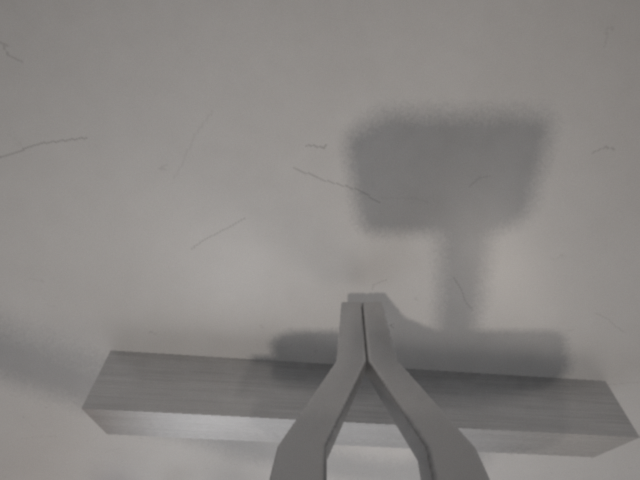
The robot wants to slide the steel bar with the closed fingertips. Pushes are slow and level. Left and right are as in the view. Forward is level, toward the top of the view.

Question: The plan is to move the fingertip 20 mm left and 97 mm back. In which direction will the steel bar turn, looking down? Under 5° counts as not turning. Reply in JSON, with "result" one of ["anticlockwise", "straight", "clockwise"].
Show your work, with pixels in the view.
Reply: The push goes from (361, 310) to (307, 417).
In the view, it goes mostly down.
The center of mass is at (364, 406). Projected to the push's height, it's at (364, 397).
The push's line passes left of the center of mass.
Pushing down, left of the center of mass, turns it counterclockwise.
Answer: {"result": "anticlockwise"}

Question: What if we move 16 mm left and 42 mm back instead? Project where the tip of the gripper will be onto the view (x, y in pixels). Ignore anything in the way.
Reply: (315, 369)
